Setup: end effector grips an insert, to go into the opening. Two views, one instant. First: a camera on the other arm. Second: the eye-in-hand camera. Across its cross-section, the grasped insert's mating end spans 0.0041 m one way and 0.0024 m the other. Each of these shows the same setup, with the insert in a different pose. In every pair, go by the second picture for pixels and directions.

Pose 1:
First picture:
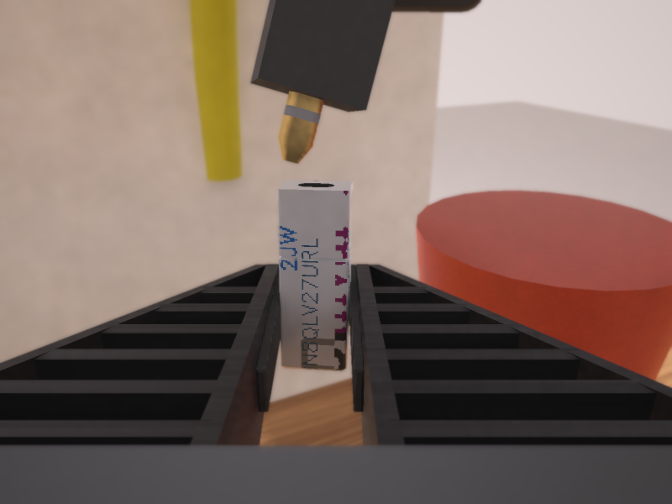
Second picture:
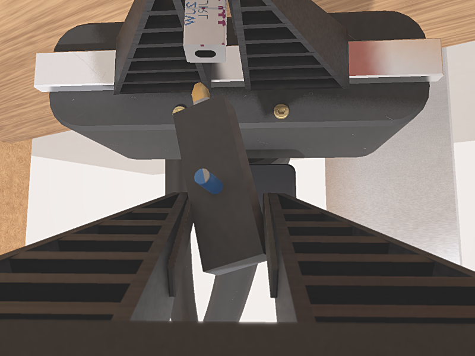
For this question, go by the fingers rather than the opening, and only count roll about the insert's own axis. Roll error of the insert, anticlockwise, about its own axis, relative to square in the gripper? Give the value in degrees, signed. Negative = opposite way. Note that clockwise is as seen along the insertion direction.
20
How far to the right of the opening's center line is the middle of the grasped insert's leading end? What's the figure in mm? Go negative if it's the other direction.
-1.4

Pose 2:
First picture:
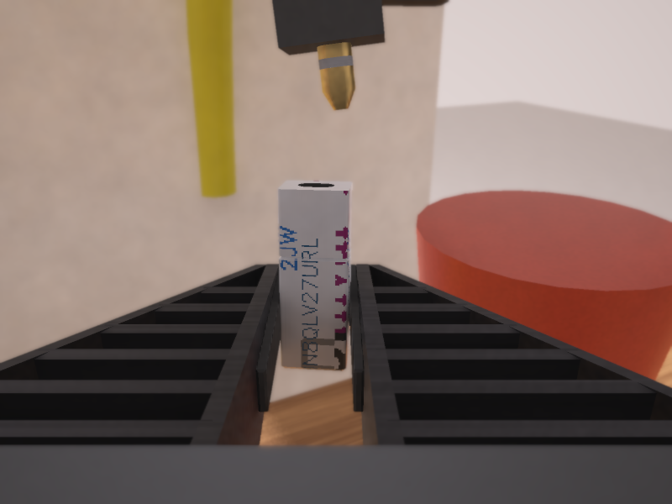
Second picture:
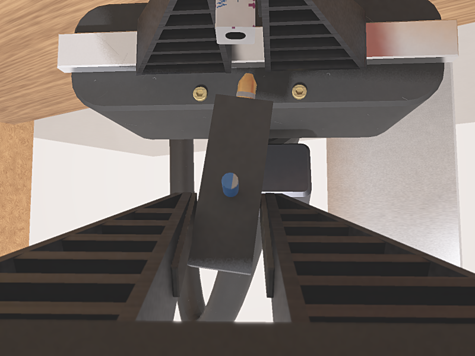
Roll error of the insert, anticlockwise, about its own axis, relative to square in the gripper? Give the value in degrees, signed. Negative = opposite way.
0
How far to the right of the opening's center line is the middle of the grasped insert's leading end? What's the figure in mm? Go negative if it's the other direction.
3.0

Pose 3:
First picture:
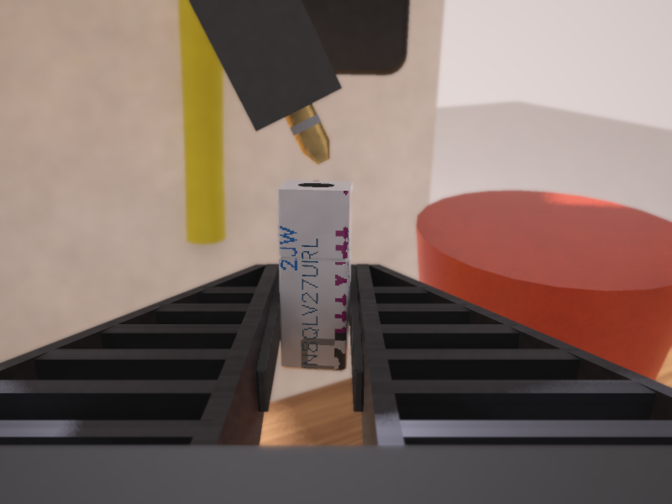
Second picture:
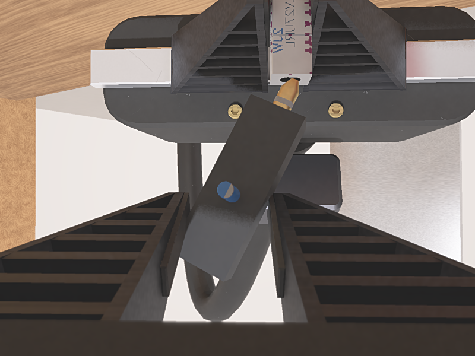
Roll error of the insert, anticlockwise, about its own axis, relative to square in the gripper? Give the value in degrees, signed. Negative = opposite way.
11
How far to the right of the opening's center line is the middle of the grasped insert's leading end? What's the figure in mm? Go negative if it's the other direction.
1.0

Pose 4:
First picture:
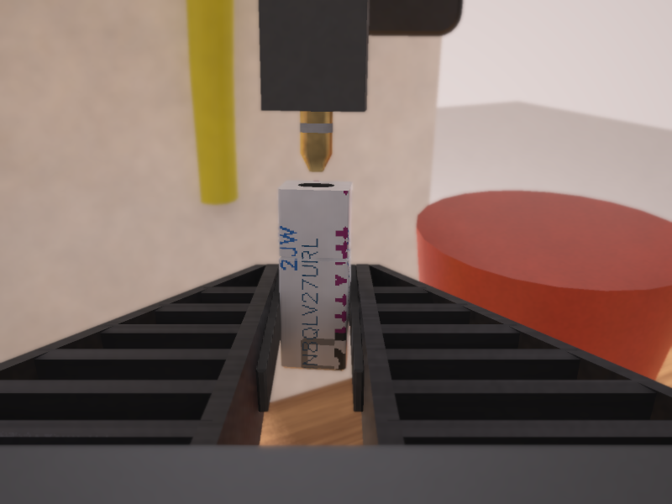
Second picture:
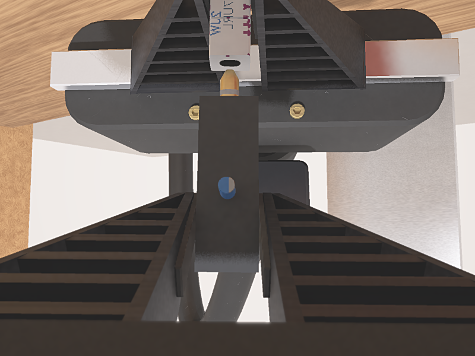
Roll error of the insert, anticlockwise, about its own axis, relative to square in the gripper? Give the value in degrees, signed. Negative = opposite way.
0
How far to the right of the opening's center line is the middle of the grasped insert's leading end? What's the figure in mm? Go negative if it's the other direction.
0.0

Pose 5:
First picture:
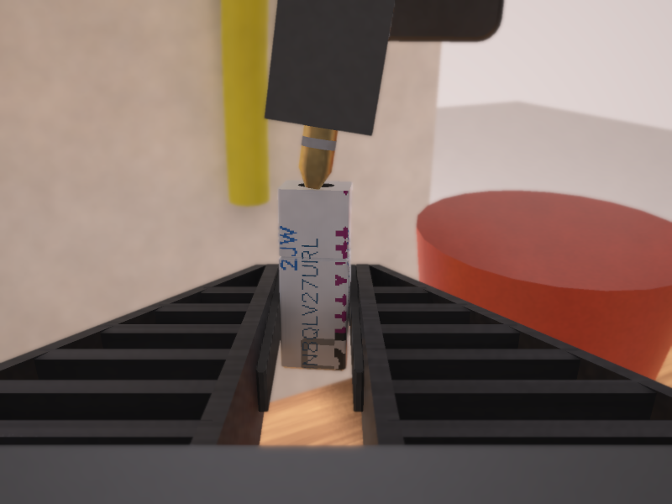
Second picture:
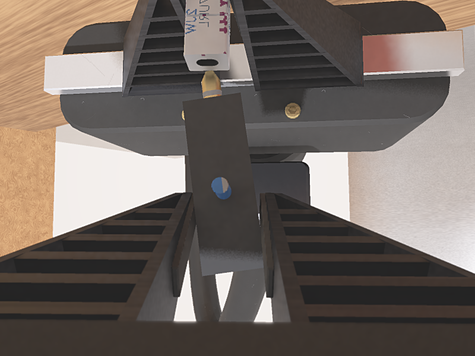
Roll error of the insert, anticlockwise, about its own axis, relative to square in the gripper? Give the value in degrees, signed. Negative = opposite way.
3
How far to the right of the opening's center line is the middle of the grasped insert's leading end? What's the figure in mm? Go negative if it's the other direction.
0.5
